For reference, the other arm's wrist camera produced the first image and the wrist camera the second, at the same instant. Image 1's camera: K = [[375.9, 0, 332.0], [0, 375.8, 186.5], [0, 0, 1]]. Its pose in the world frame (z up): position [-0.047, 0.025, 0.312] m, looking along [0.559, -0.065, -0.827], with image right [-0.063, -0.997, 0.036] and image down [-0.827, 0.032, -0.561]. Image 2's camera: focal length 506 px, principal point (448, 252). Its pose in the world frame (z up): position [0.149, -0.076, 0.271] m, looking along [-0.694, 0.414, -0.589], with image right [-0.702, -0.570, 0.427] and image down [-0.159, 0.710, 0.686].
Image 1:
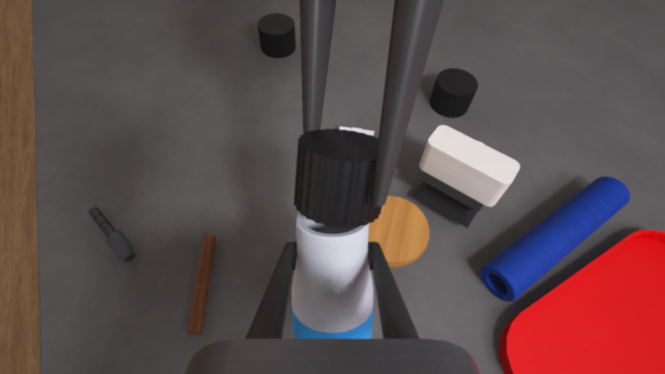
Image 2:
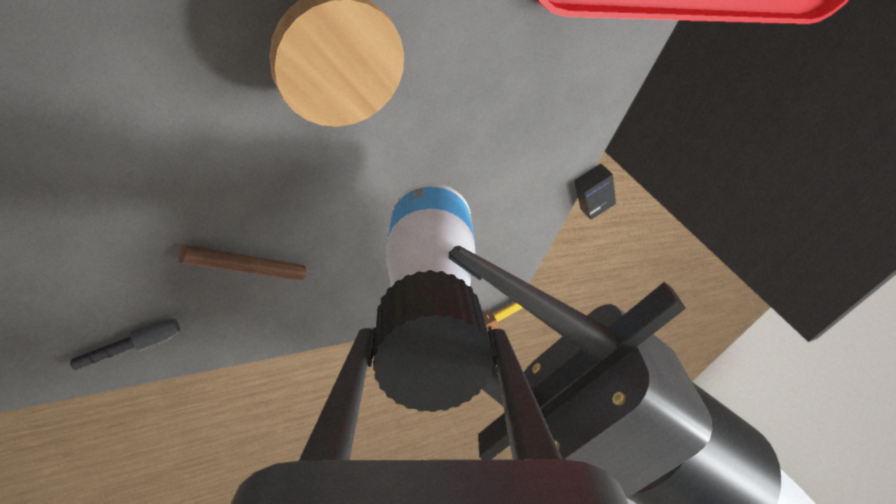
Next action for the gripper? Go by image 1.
Swing the held lid's tail end 6.1° left, pivoting on its leading end. Move the held lid 2.0 mm left and 1.8 mm toward the camera. Then slide it straight on.
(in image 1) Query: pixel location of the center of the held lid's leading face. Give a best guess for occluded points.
(337, 204)
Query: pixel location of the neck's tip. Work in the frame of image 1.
(332, 217)
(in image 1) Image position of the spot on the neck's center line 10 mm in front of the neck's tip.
(332, 195)
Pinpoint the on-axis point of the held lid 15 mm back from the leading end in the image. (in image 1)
(341, 170)
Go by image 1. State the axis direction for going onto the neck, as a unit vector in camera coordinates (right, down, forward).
[0.00, 0.90, 0.44]
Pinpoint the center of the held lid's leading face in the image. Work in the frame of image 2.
(429, 316)
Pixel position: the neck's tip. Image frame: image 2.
(430, 313)
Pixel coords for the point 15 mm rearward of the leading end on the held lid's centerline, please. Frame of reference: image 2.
(431, 343)
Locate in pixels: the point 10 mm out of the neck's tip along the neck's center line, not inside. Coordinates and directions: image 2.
(429, 332)
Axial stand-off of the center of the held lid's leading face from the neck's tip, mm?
5.1 mm
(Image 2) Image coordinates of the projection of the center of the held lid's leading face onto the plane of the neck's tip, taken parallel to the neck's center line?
(429, 307)
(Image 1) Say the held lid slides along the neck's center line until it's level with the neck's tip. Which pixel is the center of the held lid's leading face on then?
(337, 215)
